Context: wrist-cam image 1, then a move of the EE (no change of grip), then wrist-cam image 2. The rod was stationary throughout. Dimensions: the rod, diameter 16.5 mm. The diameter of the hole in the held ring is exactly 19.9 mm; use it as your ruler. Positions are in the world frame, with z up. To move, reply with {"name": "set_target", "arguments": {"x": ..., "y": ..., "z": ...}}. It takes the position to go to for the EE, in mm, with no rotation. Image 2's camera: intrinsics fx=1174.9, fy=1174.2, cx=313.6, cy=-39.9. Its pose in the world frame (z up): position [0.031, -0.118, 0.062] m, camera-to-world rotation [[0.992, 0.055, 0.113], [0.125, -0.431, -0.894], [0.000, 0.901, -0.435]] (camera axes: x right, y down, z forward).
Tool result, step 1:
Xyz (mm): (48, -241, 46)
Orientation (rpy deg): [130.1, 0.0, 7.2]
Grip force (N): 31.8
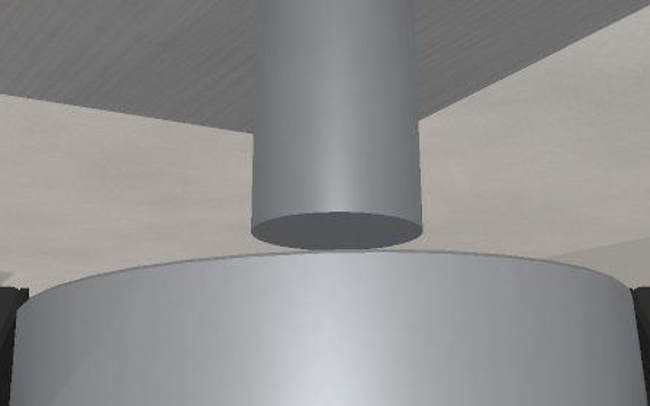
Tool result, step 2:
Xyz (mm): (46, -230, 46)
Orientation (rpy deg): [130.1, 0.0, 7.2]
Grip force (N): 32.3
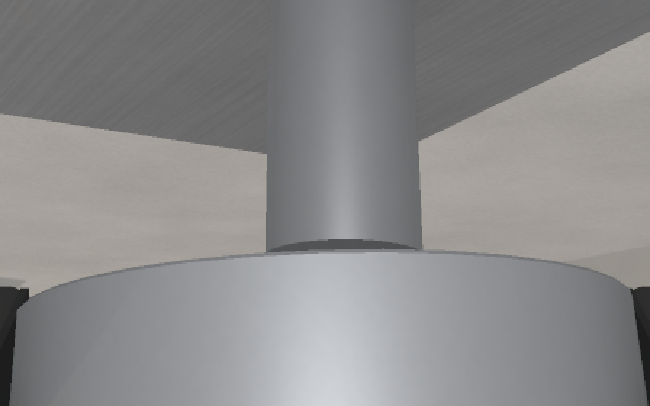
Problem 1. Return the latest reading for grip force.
32.3 N
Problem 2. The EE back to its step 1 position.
{"name": "set_target", "arguments": {"x": 48, "y": -241, "z": 46}}
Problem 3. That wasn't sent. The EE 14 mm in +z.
{"name": "set_target", "arguments": {"x": 46, "y": -230, "z": 60}}
